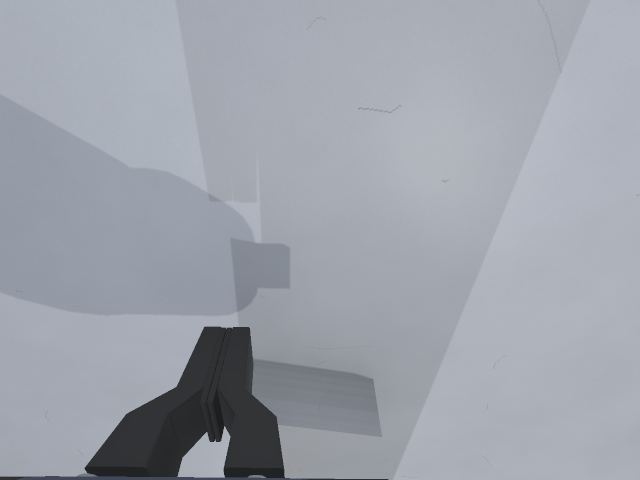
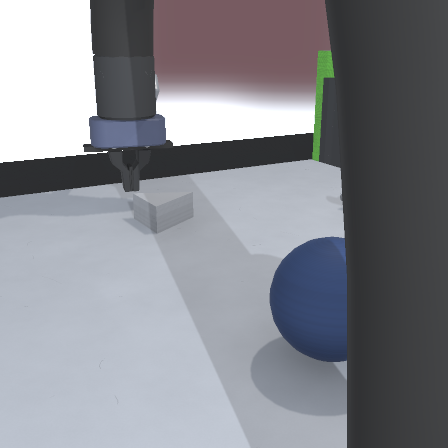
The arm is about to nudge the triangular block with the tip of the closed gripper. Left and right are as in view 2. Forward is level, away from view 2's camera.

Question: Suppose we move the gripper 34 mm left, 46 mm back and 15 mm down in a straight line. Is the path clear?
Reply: Yes.
